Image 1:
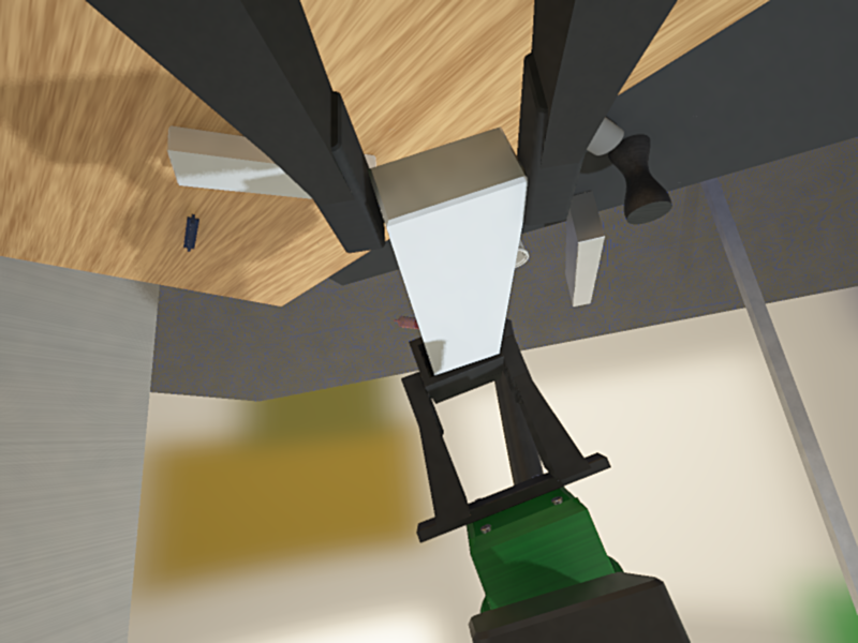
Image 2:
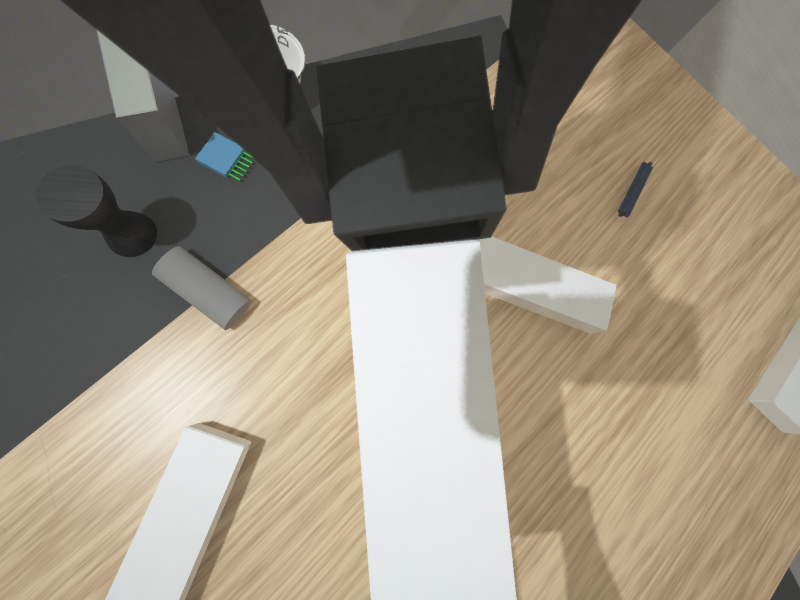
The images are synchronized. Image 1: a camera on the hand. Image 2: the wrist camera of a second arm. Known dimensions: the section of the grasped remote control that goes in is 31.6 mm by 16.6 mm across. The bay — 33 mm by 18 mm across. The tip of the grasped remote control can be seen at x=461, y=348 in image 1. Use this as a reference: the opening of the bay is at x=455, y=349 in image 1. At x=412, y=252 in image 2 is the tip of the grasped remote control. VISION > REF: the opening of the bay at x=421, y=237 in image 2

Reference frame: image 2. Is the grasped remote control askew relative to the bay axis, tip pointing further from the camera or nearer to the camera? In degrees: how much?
0 degrees
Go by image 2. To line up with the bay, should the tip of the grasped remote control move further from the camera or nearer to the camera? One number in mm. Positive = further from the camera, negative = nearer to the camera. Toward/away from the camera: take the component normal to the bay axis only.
2.4
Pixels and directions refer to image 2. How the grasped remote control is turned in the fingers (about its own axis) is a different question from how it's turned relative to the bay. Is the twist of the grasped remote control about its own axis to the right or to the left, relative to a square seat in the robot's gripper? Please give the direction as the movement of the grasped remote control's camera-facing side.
Left
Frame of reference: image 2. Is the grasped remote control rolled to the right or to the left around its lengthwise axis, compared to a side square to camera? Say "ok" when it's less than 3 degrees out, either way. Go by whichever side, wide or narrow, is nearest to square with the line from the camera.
ok
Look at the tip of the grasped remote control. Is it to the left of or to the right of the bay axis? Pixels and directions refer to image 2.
Left
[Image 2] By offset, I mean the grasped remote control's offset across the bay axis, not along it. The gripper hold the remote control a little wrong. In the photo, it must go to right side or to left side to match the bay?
Right side
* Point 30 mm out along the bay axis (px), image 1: x=449, y=327
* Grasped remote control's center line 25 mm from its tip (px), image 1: x=459, y=329
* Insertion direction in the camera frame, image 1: [0.13, 0.37, 0.92]
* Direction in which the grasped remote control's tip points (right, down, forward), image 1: [0.10, 0.38, 0.92]
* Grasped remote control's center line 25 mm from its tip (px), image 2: x=421, y=349
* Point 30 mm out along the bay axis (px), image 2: x=435, y=350
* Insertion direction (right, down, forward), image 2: [-0.12, -0.99, 0.09]
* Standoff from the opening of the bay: 4.2 mm
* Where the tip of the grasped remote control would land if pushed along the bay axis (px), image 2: x=410, y=236
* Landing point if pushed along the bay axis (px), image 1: x=461, y=351
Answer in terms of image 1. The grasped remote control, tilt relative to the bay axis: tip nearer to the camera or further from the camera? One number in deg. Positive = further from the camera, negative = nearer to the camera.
0
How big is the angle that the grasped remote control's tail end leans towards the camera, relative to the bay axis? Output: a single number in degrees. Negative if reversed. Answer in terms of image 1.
0
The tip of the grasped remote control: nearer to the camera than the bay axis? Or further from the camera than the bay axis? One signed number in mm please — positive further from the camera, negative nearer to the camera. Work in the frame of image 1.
-2.0
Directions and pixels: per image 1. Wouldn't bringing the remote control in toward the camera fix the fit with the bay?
No
